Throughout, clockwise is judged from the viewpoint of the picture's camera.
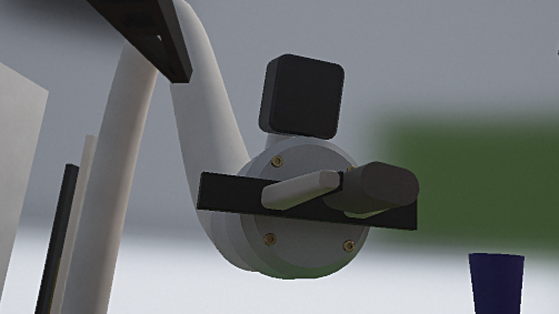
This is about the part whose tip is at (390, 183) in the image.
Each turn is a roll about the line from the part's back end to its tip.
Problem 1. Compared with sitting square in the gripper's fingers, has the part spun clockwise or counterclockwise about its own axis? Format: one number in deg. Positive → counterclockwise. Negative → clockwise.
-6
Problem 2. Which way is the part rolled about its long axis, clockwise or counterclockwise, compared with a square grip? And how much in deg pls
clockwise, 6 degrees
